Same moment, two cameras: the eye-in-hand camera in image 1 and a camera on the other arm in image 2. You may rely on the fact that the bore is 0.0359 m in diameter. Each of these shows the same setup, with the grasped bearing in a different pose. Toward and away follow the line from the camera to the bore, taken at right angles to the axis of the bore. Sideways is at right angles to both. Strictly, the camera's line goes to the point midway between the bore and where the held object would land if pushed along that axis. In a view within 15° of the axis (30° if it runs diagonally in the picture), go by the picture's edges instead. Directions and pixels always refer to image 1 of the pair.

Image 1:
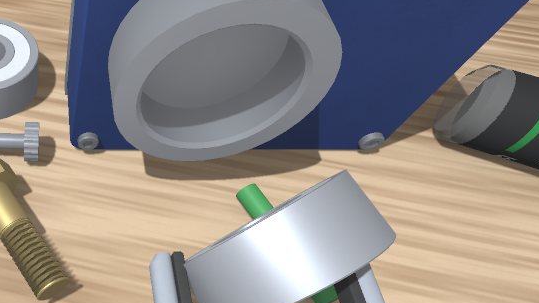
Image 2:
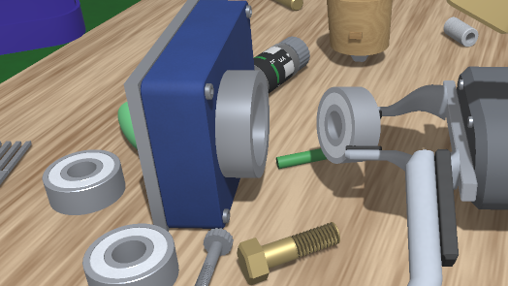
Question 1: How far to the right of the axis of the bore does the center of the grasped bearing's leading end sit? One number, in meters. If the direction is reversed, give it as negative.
0.0000
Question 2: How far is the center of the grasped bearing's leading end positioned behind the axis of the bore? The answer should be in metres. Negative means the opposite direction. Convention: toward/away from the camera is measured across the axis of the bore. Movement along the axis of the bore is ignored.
0.0000
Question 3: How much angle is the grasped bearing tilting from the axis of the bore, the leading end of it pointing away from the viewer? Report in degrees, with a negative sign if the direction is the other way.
-29
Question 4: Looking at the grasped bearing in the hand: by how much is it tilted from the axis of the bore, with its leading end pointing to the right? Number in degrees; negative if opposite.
-18

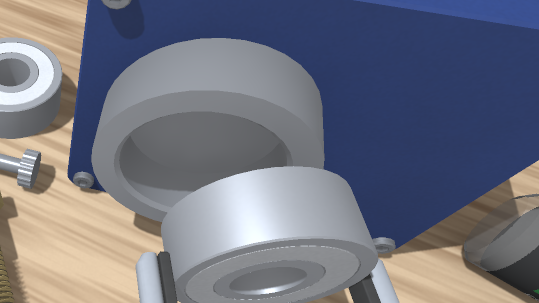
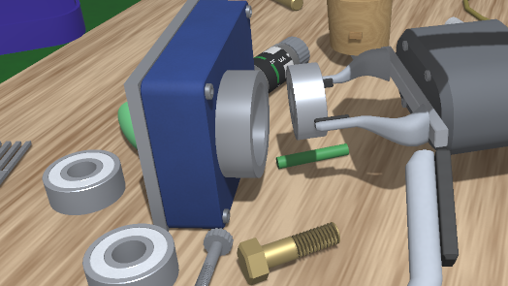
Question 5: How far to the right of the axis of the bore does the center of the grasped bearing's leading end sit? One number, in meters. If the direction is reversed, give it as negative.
0.0112
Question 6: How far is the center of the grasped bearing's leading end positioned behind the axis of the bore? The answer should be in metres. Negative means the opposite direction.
-0.0025
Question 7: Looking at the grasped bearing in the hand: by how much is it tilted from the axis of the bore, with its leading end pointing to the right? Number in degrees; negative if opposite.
-15

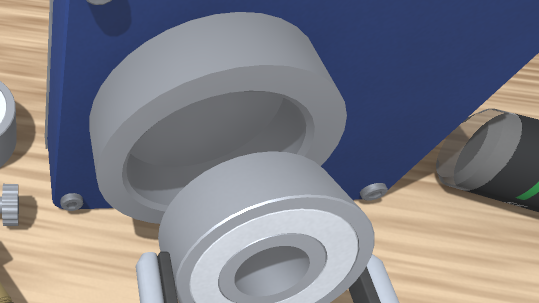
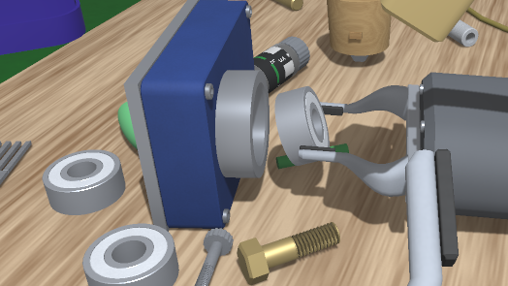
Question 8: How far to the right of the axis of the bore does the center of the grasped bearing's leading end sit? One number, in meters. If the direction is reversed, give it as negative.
0.0017
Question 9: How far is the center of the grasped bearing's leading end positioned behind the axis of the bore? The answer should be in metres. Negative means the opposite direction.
0.0074
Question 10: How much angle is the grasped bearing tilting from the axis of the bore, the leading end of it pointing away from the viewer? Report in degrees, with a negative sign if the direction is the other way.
16
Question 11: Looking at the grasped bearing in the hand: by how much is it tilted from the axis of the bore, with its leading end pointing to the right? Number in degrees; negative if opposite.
-8
